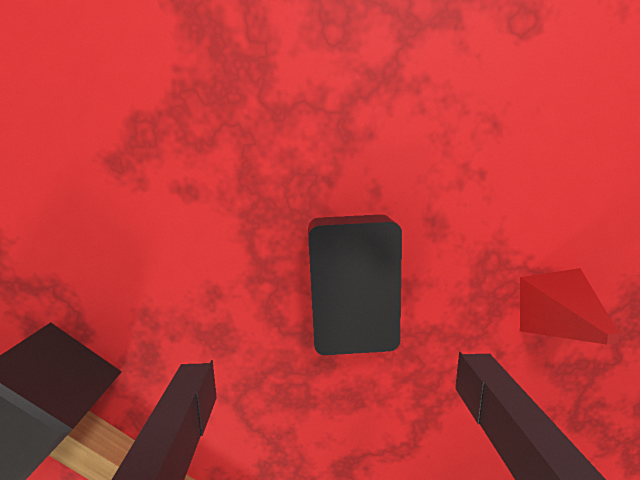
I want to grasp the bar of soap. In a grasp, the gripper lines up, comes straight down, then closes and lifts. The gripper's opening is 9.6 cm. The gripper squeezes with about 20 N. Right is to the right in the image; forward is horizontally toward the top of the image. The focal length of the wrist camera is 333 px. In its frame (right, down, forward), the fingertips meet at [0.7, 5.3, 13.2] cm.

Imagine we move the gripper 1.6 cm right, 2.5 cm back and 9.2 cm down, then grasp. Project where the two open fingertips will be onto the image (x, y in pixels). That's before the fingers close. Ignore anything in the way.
[277, 322] and [418, 318]

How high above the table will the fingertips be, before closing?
0.4 cm

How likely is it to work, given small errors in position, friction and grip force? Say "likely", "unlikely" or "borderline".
likely

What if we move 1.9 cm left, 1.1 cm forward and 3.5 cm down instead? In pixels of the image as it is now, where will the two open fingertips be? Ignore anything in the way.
[192, 314] and [390, 308]

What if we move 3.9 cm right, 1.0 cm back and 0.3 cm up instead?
[315, 403] and [553, 394]

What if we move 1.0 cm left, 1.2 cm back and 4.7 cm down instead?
[220, 342] and [398, 336]

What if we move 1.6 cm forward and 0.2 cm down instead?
[212, 340] and [459, 332]
